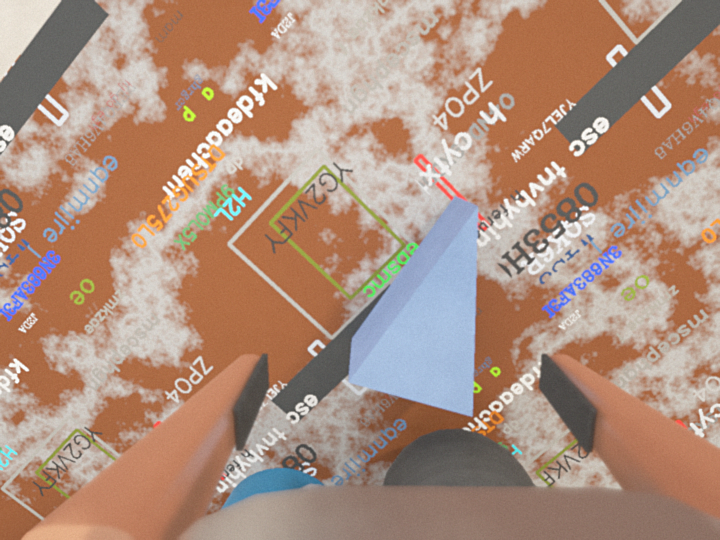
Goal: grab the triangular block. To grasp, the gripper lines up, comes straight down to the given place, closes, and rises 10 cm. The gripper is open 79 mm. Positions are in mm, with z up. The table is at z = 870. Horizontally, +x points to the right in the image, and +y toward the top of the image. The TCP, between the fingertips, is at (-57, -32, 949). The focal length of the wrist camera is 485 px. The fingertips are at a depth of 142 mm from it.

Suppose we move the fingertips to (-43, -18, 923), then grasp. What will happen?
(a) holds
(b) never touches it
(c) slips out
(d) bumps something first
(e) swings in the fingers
b
